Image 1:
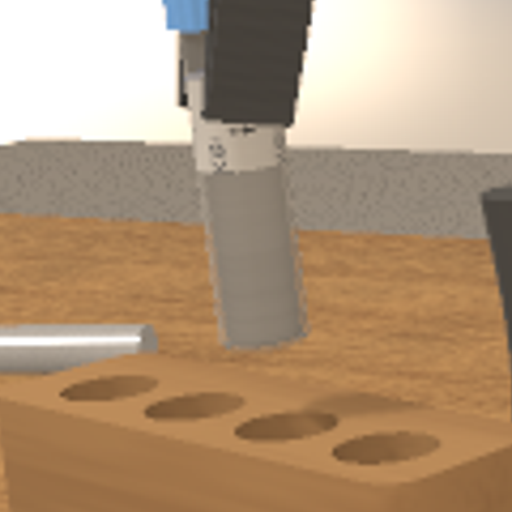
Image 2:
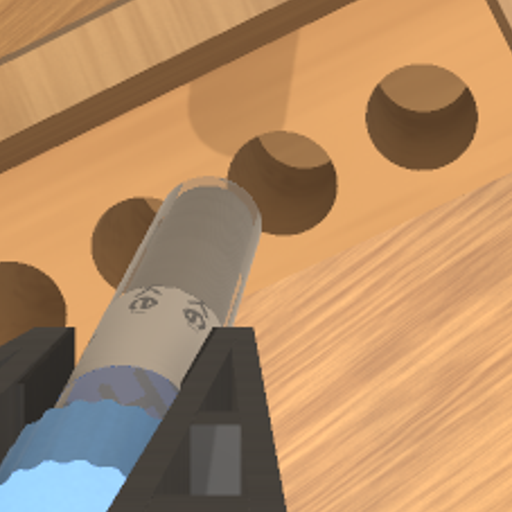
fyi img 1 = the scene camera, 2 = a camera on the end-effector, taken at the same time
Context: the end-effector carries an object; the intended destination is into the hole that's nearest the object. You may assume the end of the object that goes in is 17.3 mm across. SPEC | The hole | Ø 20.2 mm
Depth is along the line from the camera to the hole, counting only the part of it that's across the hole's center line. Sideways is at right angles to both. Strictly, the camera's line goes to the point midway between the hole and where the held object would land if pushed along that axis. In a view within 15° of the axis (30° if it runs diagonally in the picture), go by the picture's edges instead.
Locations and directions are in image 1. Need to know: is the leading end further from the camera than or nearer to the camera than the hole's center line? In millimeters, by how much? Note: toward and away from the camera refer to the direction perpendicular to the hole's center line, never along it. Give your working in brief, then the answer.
Image 1: leading end at (265, 341), hole at (286, 426)
Image 2: leading end at (211, 221), hole at (282, 183)
Let g be the gap along the axis, d the offset away from image 1's camera, and s the offset to the right in image 1
s ≈ -2.4 mm
In image 1 it looks 17.0 mm out along the axis: 0.96 g + 0.27 d = 17.0
In image 2 it looks -9.2 mm across the axis (right is positive): -0.99 d - 0.13 s = -9.2
Solving: g = 15.0 mm, d = 9.6 mm
Answer: further, 9.6 mm
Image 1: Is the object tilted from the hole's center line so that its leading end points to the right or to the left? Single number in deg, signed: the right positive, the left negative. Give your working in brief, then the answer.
Leading end at (265, 341)
30 mm back along its center line: (246, 192)
If it were straight, that would be at (250, 191)
The difference has a component of 4.1 px to the left
At about 5.3 px/mm, that's 4.1 / 5.3 = 0.8 mm
Its back end leans asin(0.8 / 30) = 2° that way, so its leading end points to the right
Answer: 2
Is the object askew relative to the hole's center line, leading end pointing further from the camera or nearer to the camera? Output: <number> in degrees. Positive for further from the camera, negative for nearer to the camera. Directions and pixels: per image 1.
1
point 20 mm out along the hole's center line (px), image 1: (276, 326)
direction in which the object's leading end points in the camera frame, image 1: [0.07, 0.97, 0.25]
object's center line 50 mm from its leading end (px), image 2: (132, 411)
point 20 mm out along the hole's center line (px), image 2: (265, 233)
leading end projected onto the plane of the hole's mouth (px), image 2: (228, 185)
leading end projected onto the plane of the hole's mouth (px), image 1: (272, 414)
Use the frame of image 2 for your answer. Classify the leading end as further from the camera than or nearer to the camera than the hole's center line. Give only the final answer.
further
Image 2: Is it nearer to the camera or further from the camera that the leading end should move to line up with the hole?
nearer
